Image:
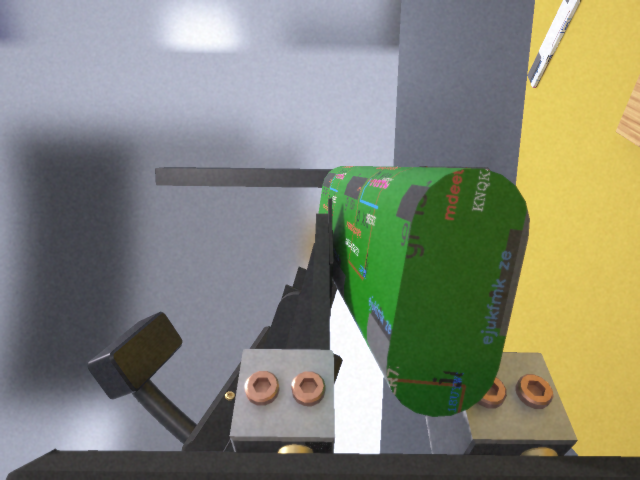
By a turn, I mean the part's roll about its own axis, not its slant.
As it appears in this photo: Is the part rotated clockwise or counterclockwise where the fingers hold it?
clockwise
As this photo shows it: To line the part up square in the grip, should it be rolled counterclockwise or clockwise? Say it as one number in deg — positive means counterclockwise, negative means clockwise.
8
